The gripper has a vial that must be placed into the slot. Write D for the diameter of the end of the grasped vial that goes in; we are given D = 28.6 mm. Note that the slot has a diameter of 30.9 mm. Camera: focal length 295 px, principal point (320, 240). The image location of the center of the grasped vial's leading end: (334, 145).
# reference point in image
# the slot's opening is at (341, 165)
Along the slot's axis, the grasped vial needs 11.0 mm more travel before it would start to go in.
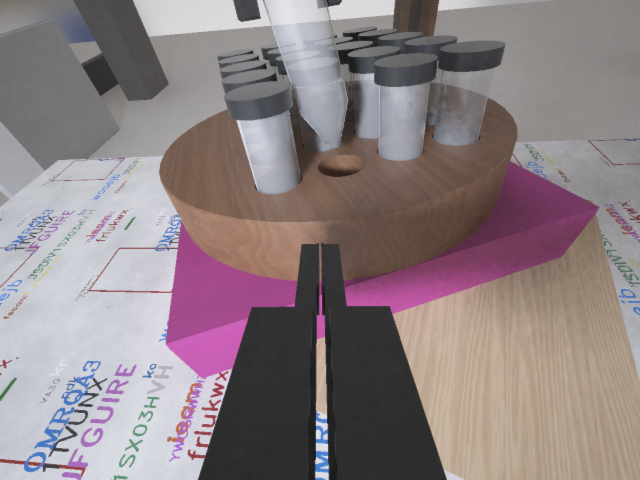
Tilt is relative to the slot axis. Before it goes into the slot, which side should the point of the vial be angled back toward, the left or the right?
It should be angled back toward the left.
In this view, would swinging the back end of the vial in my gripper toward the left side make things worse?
Yes
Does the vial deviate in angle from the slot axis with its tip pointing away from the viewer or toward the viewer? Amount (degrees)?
5.4 degrees away
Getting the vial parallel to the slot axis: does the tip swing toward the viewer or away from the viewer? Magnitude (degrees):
5.4 degrees toward
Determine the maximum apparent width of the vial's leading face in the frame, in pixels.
11
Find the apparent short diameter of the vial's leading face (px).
5
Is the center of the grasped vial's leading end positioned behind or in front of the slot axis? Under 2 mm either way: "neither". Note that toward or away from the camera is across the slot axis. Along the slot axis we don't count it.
behind
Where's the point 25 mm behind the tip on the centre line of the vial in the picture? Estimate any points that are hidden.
(324, 107)
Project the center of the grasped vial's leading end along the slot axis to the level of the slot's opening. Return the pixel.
(336, 161)
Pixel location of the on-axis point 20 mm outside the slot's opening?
(338, 135)
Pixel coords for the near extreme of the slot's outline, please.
(342, 176)
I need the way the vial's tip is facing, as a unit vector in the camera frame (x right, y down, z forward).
[0.28, 0.67, 0.69]
